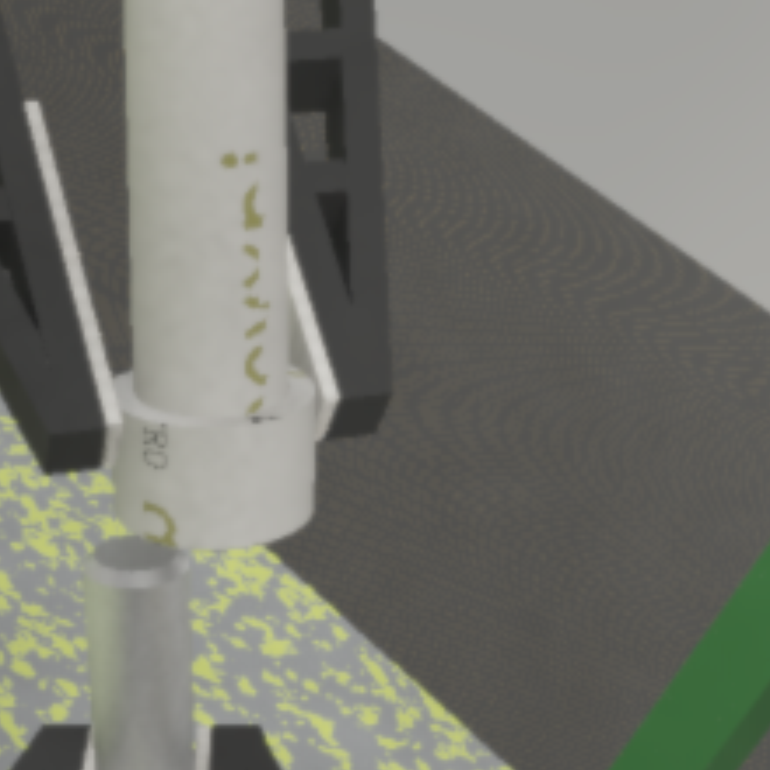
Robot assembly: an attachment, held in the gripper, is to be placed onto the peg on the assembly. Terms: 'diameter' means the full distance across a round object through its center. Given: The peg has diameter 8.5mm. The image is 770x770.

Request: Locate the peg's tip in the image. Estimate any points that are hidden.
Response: (135, 552)

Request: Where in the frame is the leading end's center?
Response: (214, 509)

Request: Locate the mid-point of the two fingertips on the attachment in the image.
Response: (220, 434)

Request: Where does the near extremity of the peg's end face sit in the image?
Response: (135, 571)

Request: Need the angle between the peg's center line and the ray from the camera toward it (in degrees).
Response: 64°

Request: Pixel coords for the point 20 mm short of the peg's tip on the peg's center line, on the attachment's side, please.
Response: (123, 302)

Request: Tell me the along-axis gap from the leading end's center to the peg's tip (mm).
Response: 3 mm

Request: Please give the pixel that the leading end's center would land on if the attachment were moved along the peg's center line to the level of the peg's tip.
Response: (214, 540)

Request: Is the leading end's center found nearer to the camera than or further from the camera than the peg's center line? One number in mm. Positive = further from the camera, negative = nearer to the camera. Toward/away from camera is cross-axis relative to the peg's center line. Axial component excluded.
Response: 2

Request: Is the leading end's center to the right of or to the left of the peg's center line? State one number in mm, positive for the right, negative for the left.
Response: 6

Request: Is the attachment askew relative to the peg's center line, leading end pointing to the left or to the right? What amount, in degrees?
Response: 0°

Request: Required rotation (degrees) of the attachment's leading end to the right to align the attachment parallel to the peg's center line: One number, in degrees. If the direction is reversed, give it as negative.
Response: 0
